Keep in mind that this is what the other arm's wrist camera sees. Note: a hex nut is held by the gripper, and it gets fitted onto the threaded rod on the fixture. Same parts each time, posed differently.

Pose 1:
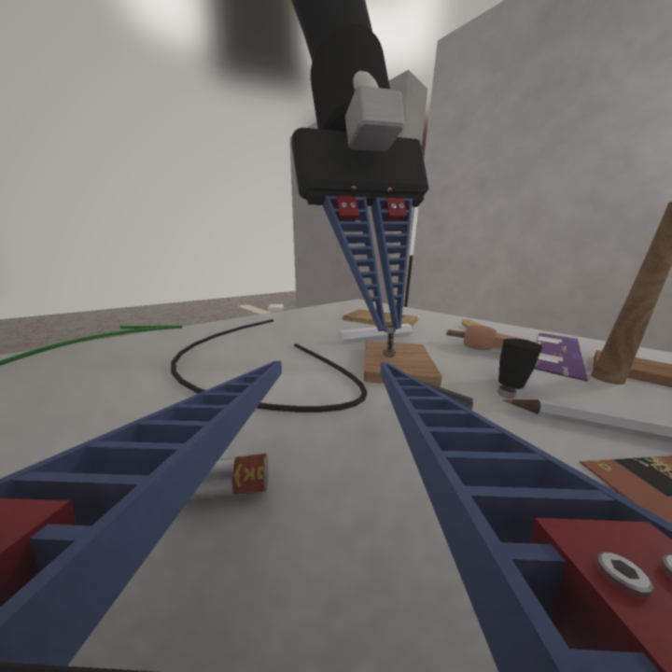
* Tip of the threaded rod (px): (391, 332)
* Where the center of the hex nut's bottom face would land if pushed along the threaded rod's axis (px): (388, 332)
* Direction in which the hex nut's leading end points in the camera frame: [-0.09, 0.94, 0.34]

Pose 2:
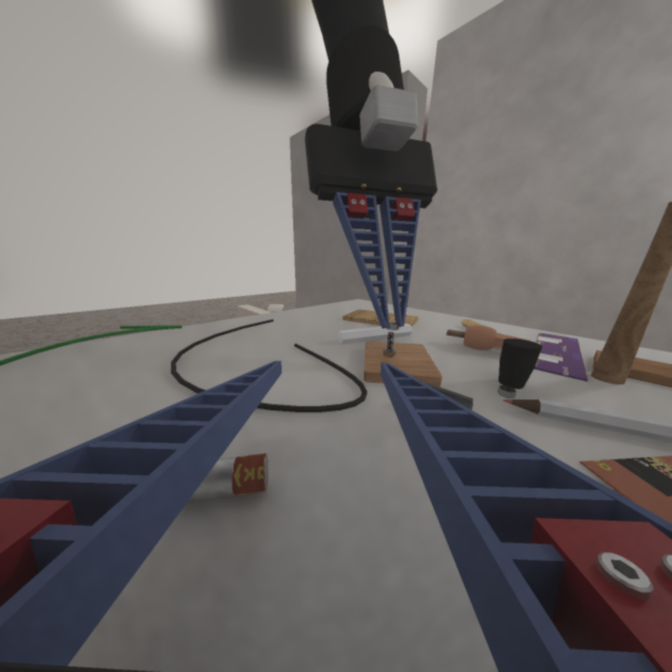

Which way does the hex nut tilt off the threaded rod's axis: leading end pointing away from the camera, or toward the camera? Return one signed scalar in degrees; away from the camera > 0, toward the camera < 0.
-6
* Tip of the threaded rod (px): (391, 332)
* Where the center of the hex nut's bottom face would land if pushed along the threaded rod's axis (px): (392, 331)
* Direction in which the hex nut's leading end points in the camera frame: [-0.04, 0.97, 0.23]
